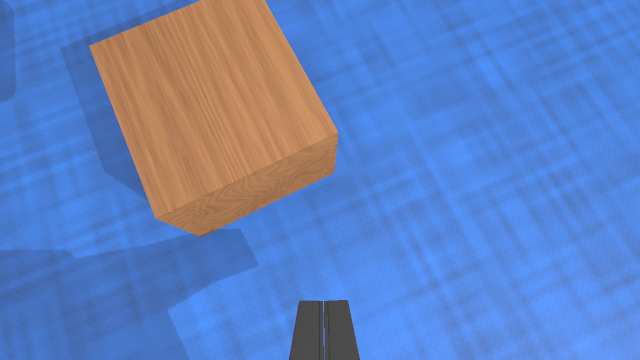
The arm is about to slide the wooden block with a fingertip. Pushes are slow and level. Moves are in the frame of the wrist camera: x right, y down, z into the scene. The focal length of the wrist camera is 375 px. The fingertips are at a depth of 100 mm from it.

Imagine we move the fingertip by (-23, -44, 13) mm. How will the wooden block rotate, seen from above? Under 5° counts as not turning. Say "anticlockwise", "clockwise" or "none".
none

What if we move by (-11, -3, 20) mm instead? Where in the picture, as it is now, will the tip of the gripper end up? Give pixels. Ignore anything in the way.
(288, 283)
